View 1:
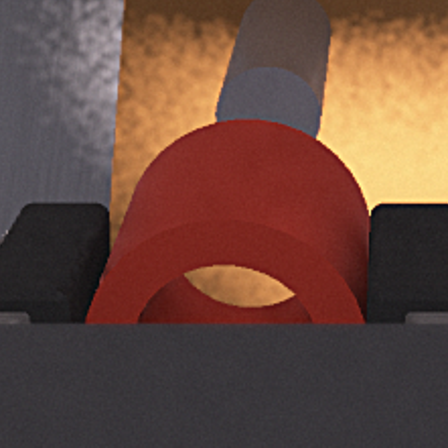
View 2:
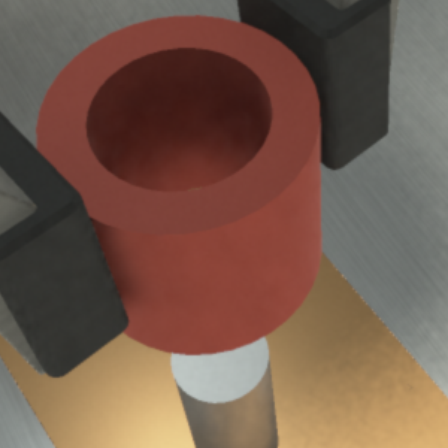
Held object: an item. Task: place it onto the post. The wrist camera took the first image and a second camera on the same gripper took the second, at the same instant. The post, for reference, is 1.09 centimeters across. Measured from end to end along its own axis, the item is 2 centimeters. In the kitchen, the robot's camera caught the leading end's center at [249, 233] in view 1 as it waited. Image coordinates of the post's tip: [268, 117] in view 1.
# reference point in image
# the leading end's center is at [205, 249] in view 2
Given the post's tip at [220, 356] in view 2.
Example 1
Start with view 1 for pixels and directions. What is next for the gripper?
It's lined up and straight, so push it straight on.
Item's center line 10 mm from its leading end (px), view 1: [238, 288]
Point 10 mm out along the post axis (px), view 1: [260, 156]
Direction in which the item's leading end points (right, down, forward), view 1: [0.00, -0.22, 0.98]
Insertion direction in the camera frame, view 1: [0.00, -0.22, 0.98]
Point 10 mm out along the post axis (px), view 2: [211, 315]
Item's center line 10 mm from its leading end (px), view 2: [193, 188]
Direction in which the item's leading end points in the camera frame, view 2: [-0.04, 0.60, 0.80]
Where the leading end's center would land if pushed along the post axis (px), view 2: [227, 361]
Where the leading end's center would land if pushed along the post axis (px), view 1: [270, 126]

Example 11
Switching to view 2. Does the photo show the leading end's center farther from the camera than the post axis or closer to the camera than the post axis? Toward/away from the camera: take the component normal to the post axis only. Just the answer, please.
Closer

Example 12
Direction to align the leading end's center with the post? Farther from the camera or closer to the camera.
Farther
